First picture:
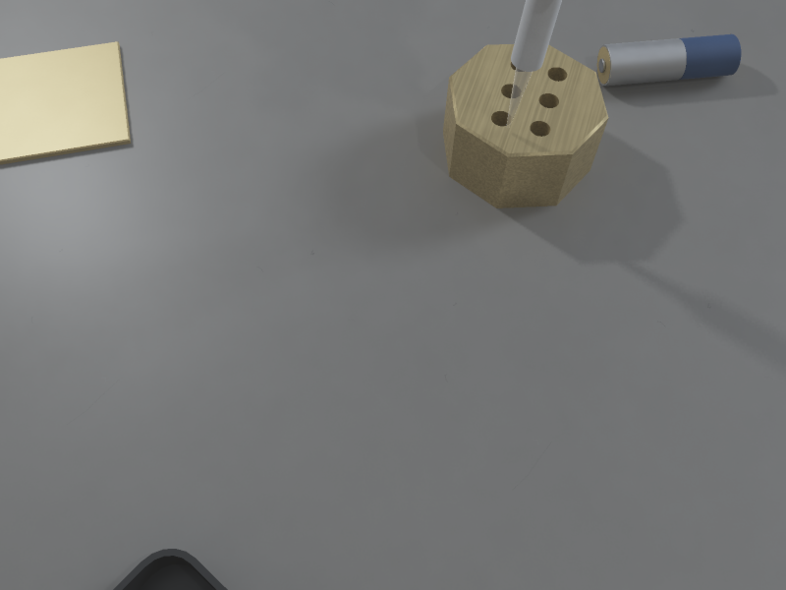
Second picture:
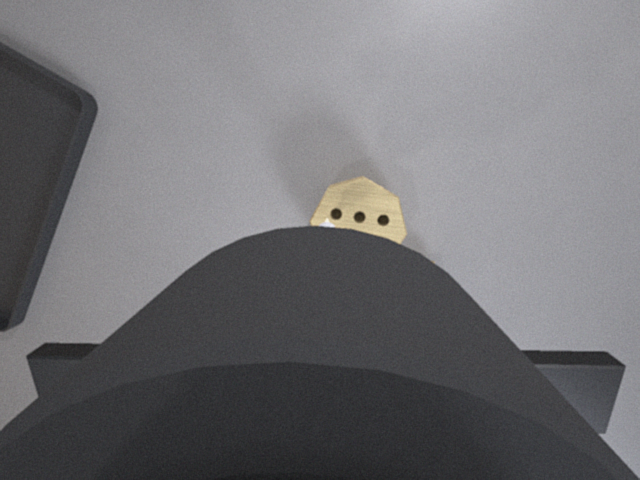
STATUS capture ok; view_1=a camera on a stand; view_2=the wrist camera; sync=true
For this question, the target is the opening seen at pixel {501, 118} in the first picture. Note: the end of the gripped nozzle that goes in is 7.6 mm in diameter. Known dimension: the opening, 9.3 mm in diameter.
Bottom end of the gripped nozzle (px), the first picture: [507, 126]
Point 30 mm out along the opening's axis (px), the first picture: [511, 68]
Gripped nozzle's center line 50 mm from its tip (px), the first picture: [533, 37]
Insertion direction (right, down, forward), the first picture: [-0.03, 0.52, 0.86]
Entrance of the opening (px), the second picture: [336, 214]
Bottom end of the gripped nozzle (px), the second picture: [327, 219]
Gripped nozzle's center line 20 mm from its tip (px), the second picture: [326, 225]
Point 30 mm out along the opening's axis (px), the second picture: [335, 220]
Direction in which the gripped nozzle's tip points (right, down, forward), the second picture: [0.03, -0.28, 0.96]
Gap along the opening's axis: 2 mm
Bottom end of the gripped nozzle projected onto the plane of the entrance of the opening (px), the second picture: [327, 218]
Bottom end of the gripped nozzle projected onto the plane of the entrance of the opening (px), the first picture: [507, 130]
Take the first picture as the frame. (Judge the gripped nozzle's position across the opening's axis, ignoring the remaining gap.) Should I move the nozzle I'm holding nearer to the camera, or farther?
I should move it farther.
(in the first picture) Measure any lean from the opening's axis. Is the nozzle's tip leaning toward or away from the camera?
It's leaning toward the camera.
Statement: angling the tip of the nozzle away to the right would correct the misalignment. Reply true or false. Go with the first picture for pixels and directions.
true
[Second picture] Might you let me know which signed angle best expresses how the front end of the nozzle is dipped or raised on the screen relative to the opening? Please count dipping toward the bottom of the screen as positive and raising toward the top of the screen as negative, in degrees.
-3.0°
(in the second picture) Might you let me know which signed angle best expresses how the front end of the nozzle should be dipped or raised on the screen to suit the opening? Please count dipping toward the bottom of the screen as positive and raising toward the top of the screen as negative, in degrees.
+3.0°
